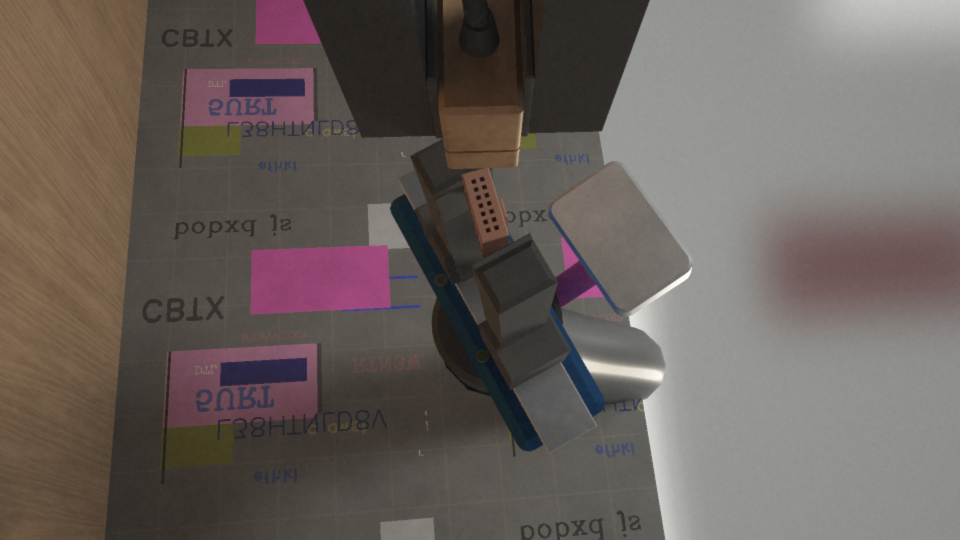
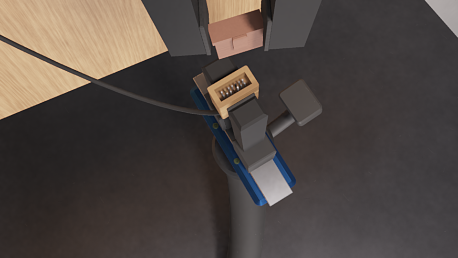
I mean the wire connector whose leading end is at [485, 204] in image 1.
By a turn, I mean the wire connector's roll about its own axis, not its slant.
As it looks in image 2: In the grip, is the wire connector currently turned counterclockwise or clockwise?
counterclockwise
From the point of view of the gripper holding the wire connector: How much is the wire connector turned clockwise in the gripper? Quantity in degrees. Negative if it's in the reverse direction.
-13
